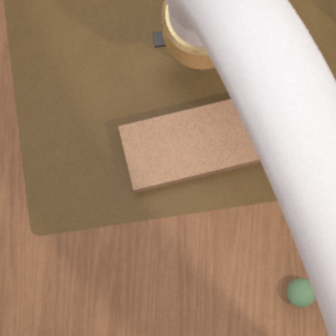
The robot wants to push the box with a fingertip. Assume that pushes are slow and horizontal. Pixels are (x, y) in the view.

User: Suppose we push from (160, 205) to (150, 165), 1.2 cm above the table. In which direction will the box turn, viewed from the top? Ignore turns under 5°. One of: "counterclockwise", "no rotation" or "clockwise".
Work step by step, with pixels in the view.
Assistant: In the view, it goes mostly up.
The center of mass is at (191, 144).
The push's line passes left of the center of mass.
Pushing up, left of the center of mass, turns it clockwise.
Answer: clockwise
